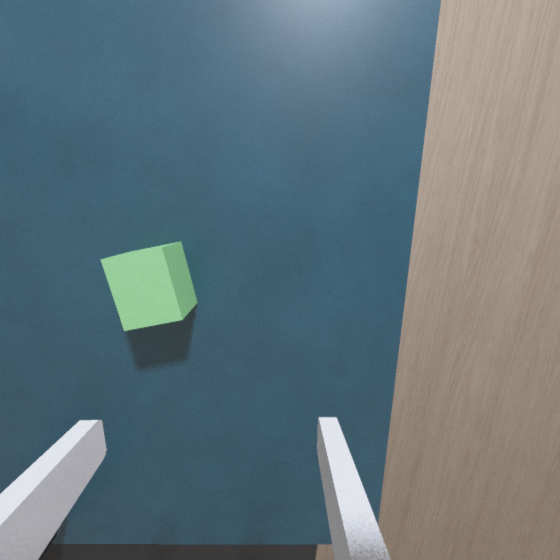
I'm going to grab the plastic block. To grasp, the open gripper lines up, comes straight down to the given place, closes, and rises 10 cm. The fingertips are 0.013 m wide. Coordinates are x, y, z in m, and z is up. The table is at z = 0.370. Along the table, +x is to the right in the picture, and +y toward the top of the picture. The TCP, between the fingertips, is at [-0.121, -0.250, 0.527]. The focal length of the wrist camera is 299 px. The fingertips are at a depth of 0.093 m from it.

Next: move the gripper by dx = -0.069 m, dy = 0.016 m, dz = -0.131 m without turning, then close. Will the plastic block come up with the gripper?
Yes

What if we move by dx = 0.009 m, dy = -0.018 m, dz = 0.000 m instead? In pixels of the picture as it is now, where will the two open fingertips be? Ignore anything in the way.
[138, 482] and [342, 479]

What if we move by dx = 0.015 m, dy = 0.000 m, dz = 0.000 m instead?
[153, 434] and [366, 432]

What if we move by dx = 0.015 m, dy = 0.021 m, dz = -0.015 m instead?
[165, 351] and [356, 349]
